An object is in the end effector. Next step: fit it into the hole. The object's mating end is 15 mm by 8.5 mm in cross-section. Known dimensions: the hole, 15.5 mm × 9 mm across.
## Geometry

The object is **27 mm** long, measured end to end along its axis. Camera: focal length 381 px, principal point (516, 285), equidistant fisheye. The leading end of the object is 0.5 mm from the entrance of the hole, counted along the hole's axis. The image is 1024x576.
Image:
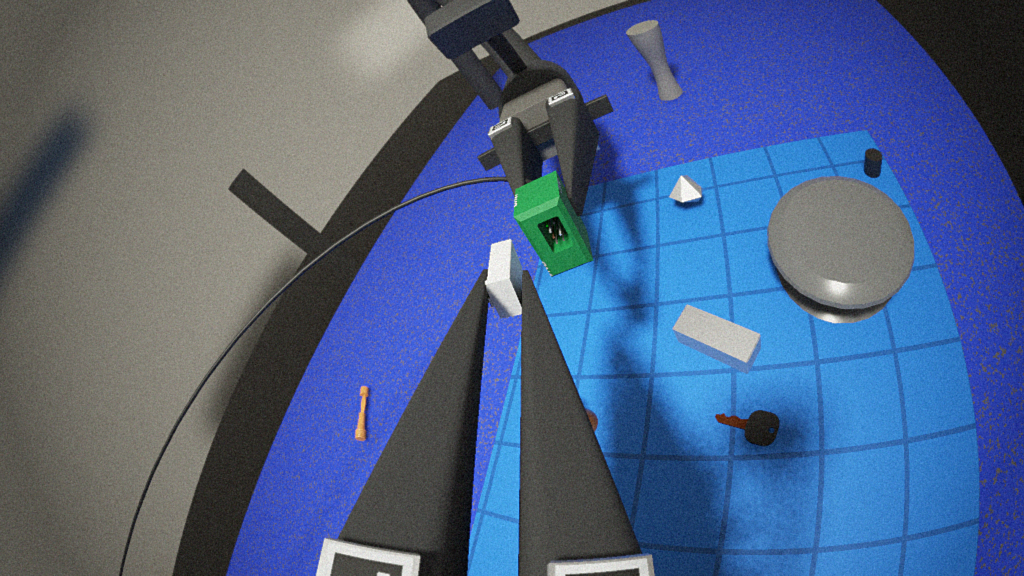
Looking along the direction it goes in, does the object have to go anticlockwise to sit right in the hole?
Yes
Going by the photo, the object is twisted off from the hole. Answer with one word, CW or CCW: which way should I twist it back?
CCW
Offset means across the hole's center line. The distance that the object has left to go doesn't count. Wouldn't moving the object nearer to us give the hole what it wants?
Yes
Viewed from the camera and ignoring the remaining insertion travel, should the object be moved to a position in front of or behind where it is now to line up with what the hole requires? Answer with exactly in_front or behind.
in_front
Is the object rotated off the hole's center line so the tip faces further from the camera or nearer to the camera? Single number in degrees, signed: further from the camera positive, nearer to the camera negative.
2
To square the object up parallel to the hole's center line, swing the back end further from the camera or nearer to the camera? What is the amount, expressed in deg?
Further, 2°
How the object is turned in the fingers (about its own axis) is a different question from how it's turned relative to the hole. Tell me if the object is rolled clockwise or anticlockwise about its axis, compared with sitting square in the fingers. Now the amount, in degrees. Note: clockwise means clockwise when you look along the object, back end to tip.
Anticlockwise, 19°
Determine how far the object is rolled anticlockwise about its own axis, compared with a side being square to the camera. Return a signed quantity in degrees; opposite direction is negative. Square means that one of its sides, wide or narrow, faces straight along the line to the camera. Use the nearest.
22
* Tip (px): (507, 256)
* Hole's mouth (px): (555, 235)
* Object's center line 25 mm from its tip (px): (504, 295)
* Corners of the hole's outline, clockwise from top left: (536, 224), (557, 215), (574, 245), (553, 253)
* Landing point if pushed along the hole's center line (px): (507, 255)
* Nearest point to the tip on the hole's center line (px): (555, 236)
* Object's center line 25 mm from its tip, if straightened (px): (503, 298)
